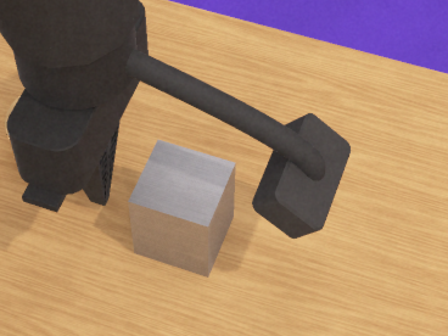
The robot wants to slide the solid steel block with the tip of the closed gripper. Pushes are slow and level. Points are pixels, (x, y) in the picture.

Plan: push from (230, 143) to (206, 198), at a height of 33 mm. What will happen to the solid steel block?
It slides, and turns clockwise by about 5° (seen from above).

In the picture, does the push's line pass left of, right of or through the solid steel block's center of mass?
Right of it

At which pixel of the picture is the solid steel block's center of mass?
(183, 209)

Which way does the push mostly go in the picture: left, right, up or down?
down
